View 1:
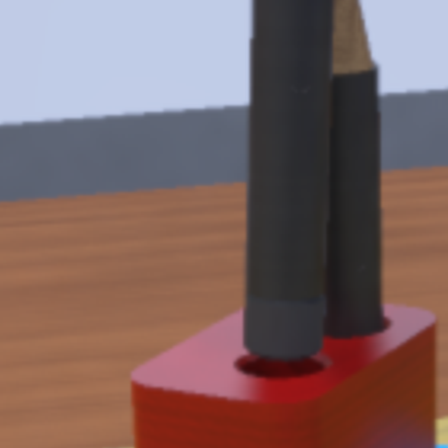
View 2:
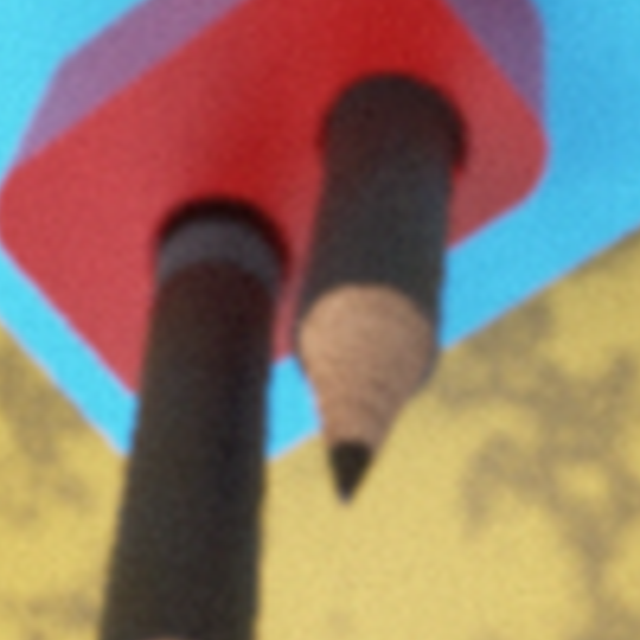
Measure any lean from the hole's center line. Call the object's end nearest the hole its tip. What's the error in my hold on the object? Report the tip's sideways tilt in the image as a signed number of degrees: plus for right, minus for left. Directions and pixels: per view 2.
-4°
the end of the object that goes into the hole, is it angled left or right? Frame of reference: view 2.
left
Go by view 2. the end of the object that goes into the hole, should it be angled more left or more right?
right
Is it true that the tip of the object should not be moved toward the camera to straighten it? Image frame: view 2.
No
